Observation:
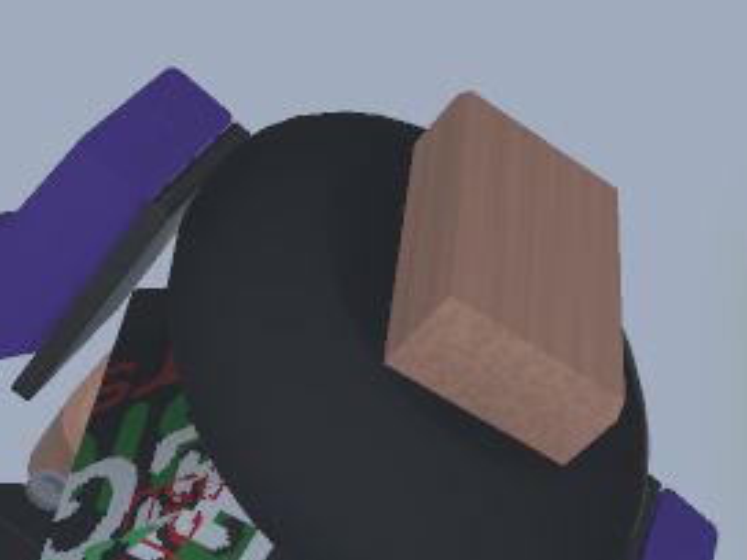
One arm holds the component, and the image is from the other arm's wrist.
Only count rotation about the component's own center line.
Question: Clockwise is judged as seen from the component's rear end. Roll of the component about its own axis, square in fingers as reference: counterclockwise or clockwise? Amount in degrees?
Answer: clockwise, 16°

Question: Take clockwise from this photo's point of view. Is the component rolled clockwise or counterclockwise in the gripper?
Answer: counterclockwise

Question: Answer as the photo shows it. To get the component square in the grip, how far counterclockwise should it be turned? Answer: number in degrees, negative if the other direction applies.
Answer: -16

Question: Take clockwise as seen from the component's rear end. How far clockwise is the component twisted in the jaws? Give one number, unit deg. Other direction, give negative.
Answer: 16
